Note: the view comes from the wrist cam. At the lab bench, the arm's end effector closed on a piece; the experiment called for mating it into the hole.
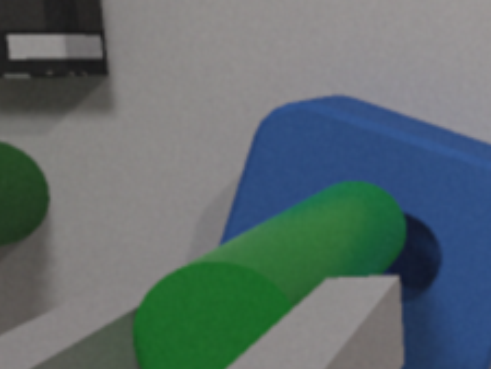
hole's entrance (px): x=392, y=258
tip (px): x=355, y=229
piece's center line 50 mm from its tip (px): x=238, y=321
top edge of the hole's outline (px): x=390, y=213
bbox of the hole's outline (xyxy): [345, 213, 439, 302]
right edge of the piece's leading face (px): x=406, y=227
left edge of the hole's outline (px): x=345, y=260
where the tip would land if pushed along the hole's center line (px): x=369, y=217

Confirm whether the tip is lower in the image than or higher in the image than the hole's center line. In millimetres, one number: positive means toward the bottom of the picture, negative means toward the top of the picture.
-8.5

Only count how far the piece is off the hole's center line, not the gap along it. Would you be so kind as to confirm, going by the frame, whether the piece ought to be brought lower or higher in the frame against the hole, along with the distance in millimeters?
Lower, 8.5 mm
